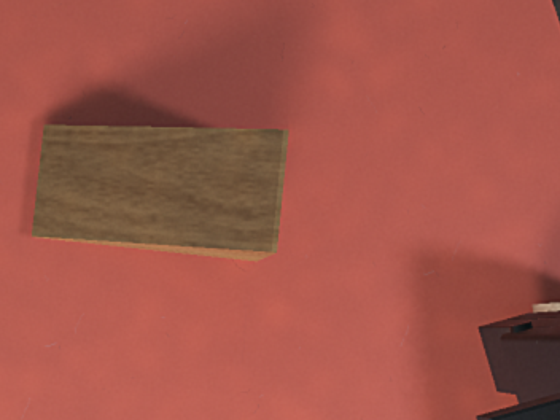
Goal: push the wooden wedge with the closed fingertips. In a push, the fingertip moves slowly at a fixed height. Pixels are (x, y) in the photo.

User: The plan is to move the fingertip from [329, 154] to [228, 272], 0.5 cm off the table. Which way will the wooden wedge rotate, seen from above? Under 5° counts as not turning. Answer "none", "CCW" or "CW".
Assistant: CW
